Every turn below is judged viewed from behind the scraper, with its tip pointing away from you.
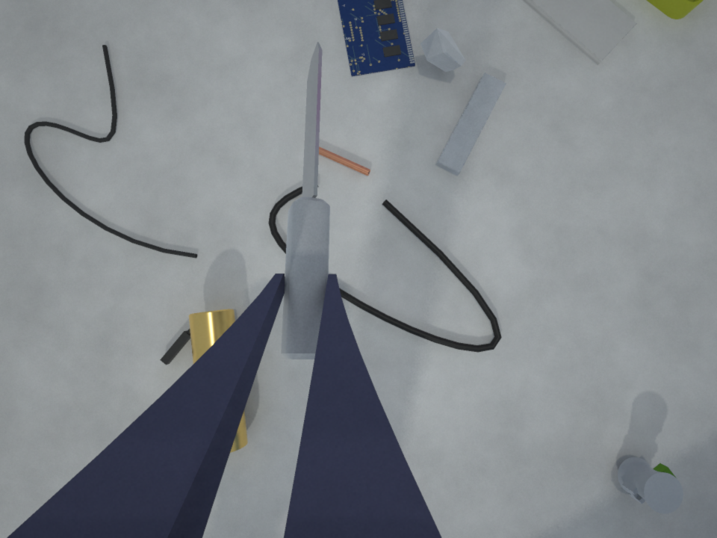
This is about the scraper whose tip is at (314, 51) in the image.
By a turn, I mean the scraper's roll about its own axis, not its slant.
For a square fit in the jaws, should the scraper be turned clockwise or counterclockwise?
Counterclockwise
